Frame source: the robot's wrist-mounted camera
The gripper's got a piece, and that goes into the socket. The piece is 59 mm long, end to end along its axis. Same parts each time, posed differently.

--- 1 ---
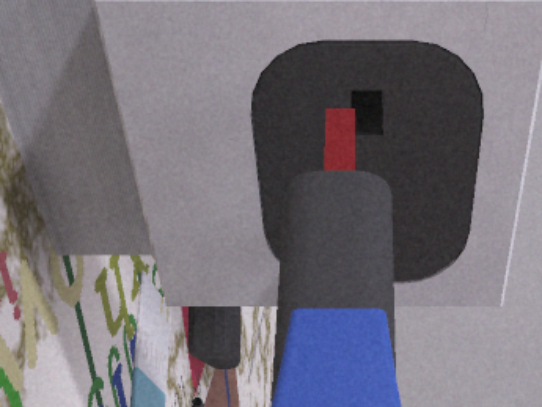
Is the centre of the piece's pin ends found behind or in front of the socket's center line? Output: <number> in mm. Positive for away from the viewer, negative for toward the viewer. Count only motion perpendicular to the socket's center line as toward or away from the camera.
-2.8
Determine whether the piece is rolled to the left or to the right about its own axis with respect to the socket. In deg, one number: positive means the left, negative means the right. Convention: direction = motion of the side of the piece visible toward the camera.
0
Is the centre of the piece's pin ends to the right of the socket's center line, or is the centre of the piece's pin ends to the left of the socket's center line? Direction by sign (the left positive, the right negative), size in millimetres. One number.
+3.7

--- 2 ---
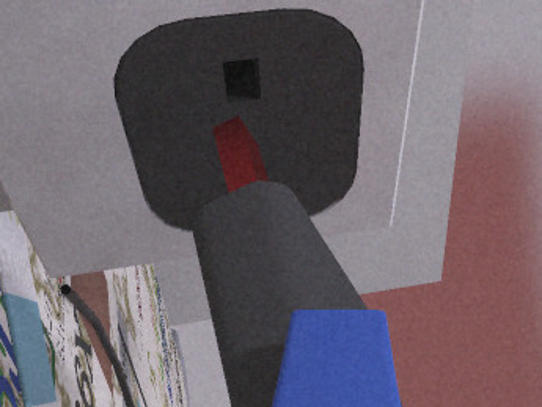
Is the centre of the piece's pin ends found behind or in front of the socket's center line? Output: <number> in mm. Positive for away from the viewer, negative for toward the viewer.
+1.6
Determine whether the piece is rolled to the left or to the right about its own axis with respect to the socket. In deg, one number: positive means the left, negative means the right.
+21
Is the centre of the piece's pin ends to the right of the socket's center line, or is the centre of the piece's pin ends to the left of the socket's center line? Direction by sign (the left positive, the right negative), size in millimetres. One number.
-1.3

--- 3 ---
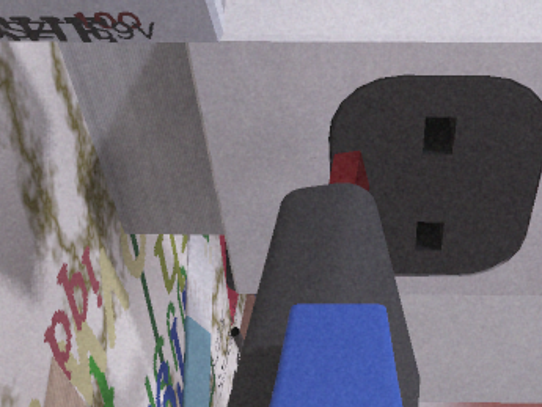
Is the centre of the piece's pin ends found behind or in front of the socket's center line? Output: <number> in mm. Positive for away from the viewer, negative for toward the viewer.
-0.9
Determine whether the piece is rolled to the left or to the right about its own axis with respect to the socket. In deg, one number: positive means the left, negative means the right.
+13
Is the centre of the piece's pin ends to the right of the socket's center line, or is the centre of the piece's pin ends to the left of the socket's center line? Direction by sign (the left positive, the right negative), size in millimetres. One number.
+11.1

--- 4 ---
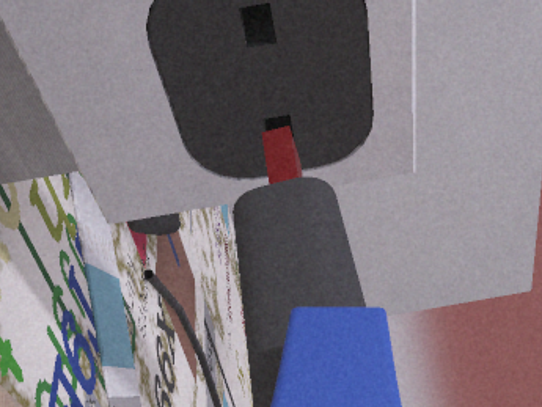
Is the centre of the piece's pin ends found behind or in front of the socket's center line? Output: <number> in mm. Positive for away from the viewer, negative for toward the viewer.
+1.5
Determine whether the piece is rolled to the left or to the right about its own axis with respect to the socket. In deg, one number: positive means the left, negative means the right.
+6
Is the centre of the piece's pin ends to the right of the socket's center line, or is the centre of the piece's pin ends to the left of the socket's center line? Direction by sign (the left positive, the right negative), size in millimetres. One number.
-1.5
